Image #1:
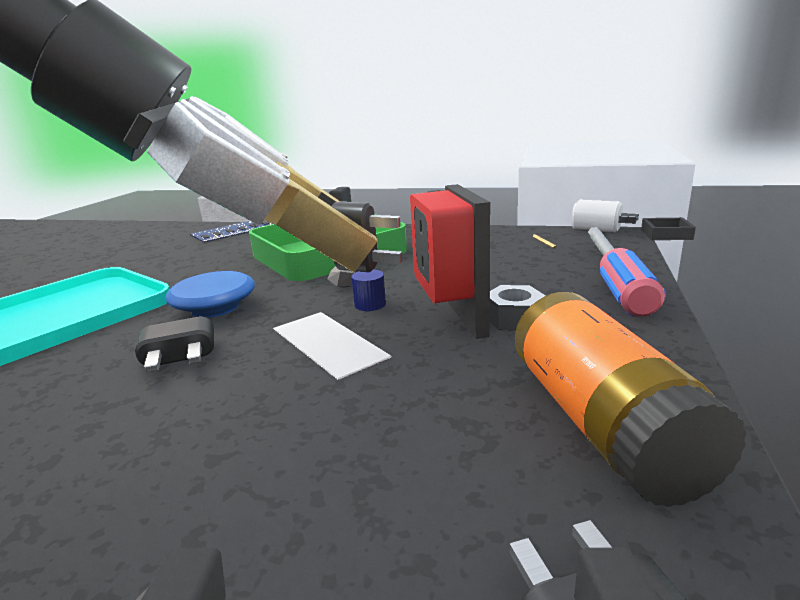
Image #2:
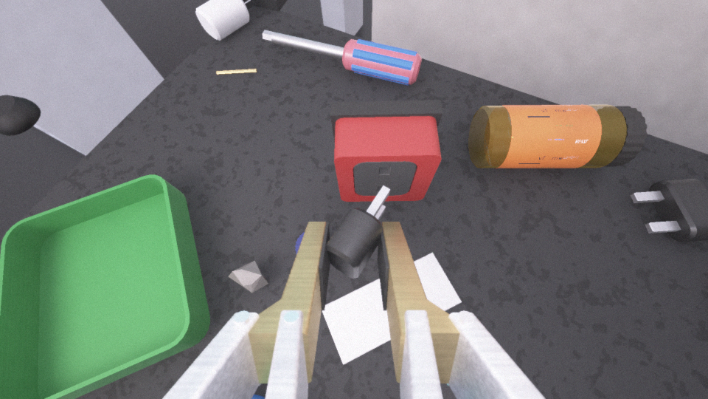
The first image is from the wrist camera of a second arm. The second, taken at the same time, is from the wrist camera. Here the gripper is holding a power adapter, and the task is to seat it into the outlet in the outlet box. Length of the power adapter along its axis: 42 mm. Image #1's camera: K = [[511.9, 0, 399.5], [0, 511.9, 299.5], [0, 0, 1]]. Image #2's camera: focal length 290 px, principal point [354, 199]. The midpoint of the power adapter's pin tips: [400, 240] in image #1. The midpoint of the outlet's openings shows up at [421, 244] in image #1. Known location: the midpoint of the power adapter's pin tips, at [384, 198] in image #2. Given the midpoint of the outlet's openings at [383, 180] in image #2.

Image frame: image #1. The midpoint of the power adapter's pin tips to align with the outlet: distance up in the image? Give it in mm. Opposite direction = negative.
-4.0
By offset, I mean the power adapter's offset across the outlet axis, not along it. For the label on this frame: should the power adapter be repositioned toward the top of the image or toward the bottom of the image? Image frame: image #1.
Bottom
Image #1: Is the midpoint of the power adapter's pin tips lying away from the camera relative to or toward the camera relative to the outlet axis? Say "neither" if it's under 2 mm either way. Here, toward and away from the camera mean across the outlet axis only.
neither
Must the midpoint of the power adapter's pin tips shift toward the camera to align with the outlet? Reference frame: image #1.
No
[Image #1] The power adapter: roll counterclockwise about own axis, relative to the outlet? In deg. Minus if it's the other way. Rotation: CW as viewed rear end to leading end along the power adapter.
-2
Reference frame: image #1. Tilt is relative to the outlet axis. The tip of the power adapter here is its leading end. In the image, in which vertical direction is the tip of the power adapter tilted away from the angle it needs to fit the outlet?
Down
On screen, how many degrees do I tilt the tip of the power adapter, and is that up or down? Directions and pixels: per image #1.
10°, up
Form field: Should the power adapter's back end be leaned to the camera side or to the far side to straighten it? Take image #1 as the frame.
The back end should be leaned 31° to the camera side.
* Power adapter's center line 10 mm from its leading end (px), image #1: [384, 239]
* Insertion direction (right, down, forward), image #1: [0.98, -0.14, 0.16]
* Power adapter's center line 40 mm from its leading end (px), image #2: [343, 261]
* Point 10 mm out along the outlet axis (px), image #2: [384, 197]
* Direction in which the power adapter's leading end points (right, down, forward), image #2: [0.53, -0.77, 0.34]
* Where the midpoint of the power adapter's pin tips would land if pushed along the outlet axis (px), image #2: [383, 177]
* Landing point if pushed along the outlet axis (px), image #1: [421, 237]
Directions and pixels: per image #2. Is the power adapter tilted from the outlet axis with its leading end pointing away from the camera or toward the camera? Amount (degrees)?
Away, 4°
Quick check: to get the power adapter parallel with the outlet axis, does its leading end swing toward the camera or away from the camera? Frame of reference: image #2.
Toward
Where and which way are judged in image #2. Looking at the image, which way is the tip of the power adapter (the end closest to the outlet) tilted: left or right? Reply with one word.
right
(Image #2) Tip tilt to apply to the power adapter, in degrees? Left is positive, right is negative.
+32°
